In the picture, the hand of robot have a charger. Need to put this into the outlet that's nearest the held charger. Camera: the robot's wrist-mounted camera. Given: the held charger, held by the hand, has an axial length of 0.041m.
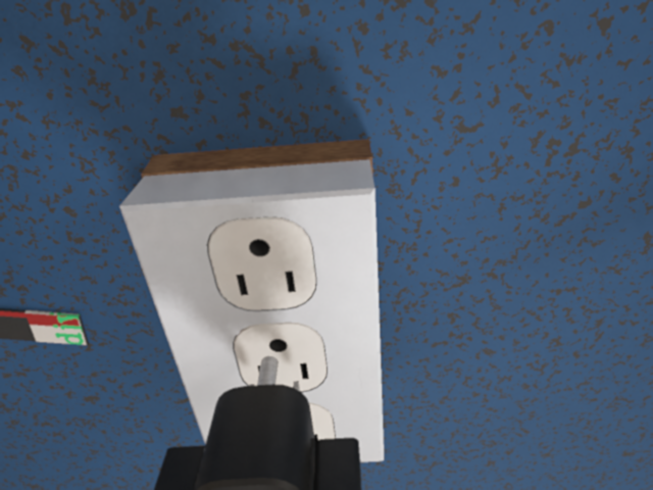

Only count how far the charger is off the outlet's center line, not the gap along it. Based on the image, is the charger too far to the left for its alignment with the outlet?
Yes
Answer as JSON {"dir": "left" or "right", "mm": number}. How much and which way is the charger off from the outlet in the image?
{"dir": "left", "mm": 2}
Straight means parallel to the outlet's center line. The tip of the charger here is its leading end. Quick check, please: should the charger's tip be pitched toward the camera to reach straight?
Yes
